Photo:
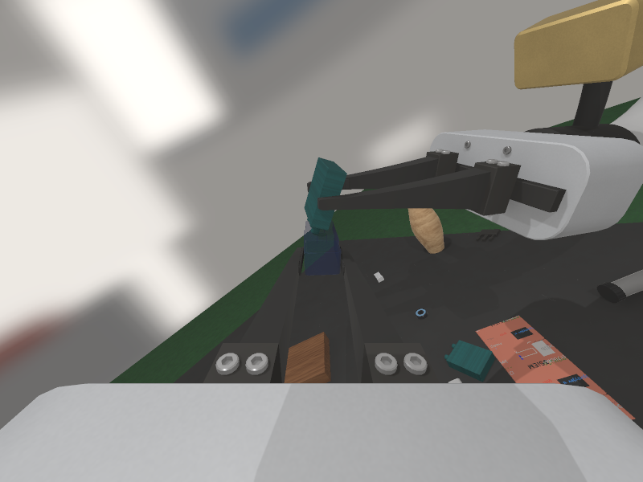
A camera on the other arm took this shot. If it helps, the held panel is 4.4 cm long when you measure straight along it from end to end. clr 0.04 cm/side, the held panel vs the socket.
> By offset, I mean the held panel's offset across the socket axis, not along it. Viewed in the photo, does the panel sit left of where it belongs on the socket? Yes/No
Yes
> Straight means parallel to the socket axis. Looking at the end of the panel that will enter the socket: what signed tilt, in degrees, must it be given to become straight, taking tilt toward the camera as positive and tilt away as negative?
2.9°
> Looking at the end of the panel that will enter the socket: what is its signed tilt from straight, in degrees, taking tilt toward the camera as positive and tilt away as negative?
-2.9°
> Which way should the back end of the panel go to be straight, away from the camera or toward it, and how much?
Away from the camera, 2.9 degrees.
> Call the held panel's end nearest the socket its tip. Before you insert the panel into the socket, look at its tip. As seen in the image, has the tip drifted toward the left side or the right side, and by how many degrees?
The left side, 16.4 degrees
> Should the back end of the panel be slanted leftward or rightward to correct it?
It should be slanted leftward.
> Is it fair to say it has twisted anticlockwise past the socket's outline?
Yes
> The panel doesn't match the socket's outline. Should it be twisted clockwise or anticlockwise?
clockwise
